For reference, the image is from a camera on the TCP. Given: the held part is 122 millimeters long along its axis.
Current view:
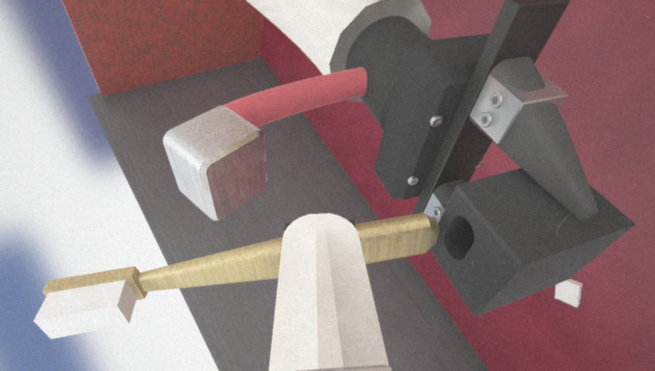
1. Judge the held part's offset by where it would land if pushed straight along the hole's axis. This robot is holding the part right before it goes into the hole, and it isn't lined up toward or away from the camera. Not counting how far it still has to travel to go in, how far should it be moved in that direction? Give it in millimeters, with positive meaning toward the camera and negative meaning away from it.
+4.8 mm
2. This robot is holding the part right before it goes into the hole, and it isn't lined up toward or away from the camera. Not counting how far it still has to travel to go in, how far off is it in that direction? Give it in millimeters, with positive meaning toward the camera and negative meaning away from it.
-4.8 mm
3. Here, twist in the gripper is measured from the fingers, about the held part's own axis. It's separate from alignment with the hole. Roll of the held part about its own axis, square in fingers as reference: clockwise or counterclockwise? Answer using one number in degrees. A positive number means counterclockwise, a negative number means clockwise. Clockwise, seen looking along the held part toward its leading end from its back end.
0
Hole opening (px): (458, 238)
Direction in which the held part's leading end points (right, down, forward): [0.98, -0.15, 0.13]
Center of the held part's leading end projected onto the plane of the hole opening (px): (445, 228)
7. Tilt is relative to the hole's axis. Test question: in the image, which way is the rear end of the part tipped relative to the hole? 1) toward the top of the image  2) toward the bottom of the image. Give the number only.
1
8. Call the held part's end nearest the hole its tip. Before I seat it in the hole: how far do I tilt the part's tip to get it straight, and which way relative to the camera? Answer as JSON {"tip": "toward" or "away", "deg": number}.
{"tip": "away", "deg": 8}
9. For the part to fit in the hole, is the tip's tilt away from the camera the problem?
No
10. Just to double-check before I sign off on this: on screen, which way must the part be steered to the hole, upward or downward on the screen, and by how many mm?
Downward, 4.6 mm
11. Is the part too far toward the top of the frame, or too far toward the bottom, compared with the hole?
Too far toward the top
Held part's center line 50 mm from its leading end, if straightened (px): (295, 273)
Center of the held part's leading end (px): (434, 231)
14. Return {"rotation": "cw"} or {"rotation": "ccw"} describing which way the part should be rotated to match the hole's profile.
{"rotation": "cw"}
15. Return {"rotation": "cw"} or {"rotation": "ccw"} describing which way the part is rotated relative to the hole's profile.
{"rotation": "ccw"}
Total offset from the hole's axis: 6.6 mm
